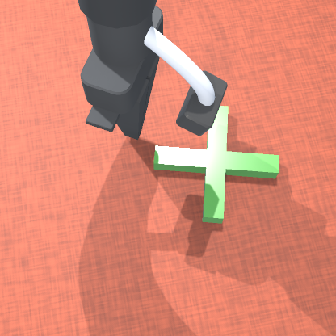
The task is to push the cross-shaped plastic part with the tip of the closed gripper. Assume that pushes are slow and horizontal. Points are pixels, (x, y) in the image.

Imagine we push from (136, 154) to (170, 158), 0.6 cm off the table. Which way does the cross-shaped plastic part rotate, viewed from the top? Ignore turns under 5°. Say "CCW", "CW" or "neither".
neither
